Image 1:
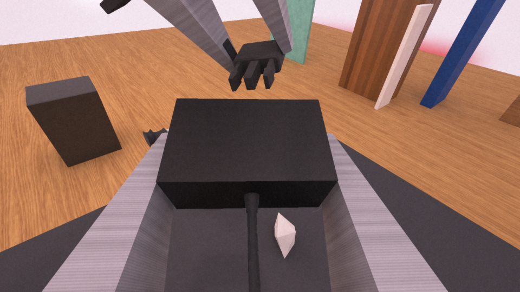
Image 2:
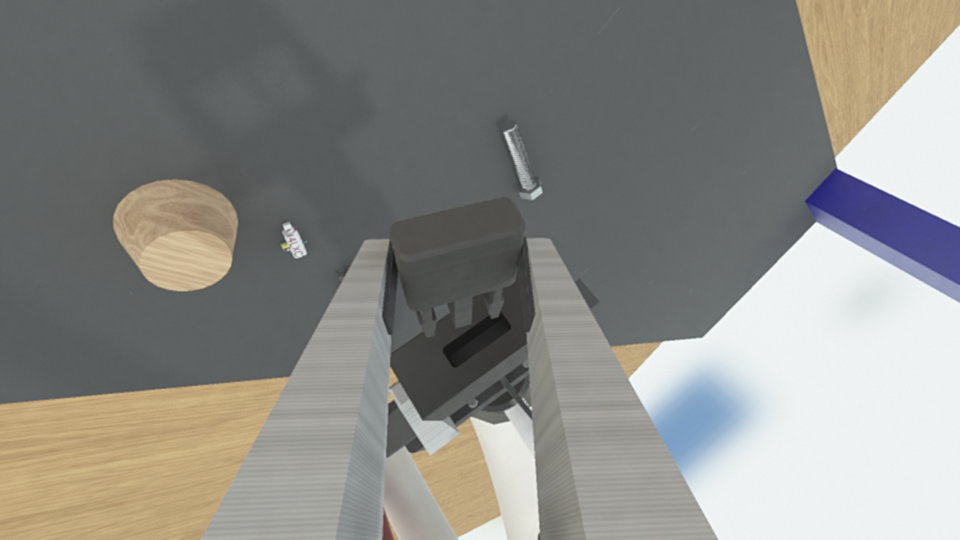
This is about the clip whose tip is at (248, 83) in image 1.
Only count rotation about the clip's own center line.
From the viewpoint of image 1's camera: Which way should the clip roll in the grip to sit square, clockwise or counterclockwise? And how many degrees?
Counterclockwise, 17°
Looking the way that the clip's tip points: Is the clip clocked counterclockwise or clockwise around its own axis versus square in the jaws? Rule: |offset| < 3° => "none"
Counterclockwise
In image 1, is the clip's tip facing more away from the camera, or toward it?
Toward
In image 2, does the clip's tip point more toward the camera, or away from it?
Away
